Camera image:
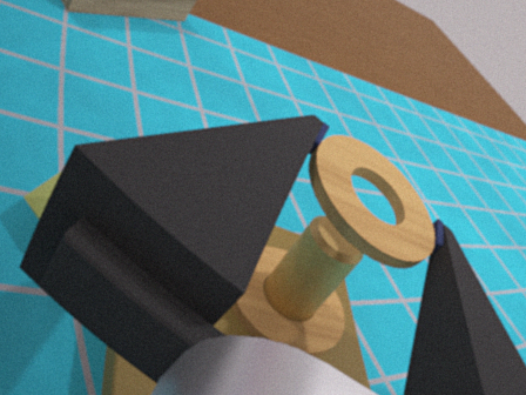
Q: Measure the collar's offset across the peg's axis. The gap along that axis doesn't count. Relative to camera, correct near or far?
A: Far
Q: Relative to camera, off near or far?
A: Near
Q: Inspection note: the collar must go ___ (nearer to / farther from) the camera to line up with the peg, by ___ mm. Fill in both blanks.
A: Farther from, 4.6 mm
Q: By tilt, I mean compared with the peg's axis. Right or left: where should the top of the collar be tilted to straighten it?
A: left
